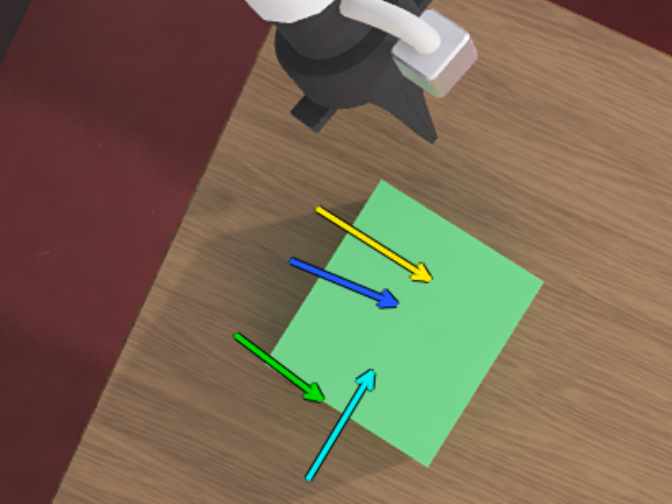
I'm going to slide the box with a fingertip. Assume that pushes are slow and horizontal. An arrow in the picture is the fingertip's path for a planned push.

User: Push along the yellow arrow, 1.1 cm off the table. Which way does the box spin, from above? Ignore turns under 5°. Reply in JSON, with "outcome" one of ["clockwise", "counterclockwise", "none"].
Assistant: {"outcome": "clockwise"}

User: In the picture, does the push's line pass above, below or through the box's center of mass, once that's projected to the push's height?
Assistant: Above it

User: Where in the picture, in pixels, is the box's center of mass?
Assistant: (400, 324)

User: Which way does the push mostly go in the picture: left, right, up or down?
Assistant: right

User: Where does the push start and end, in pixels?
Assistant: From (318, 209) to (428, 278)
